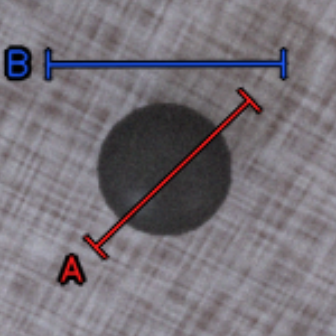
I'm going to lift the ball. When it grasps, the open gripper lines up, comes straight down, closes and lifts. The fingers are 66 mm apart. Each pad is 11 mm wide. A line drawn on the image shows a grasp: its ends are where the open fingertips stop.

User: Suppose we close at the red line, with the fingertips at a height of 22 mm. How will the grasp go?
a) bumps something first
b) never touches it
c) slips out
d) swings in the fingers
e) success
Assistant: e
